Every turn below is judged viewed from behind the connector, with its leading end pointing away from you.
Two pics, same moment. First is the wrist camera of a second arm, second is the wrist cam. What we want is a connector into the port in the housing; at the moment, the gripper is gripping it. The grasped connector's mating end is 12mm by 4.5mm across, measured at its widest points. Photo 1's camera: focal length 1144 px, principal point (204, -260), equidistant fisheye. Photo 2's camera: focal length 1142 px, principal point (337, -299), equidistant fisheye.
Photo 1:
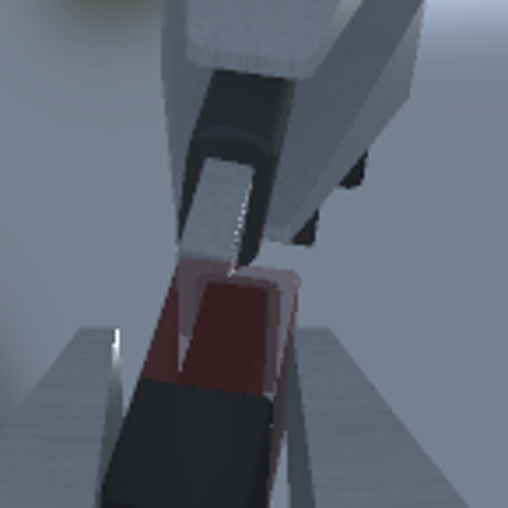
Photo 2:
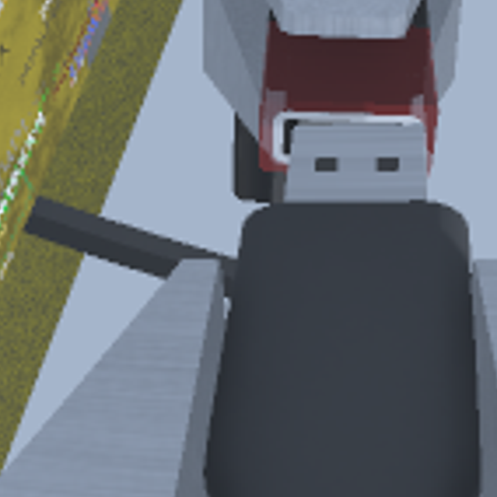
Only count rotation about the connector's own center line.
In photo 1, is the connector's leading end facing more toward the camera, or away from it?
Toward
